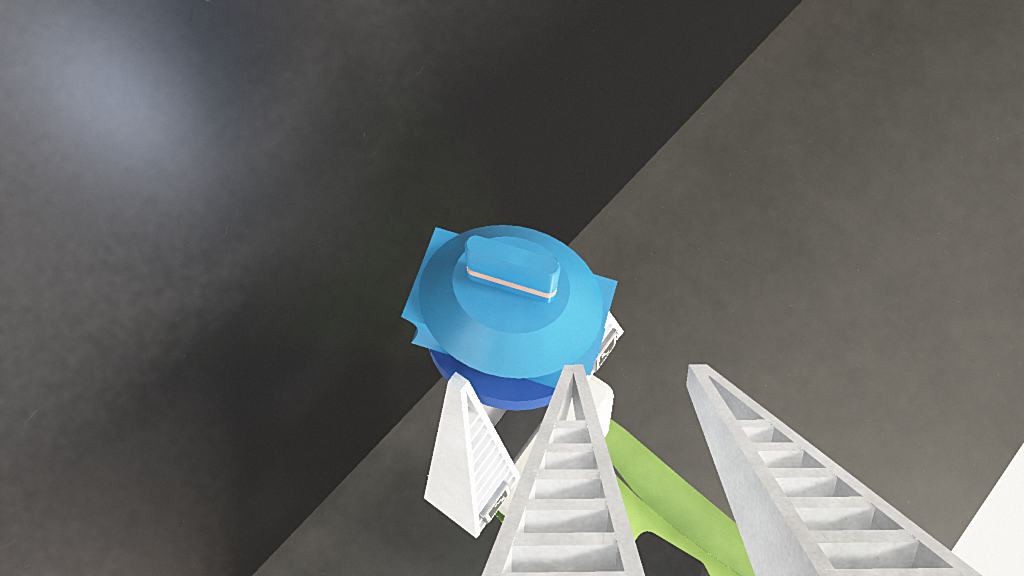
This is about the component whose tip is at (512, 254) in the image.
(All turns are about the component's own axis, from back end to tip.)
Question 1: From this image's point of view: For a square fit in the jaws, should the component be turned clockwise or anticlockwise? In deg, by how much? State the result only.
19 deg clockwise

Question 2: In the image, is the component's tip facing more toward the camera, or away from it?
Toward
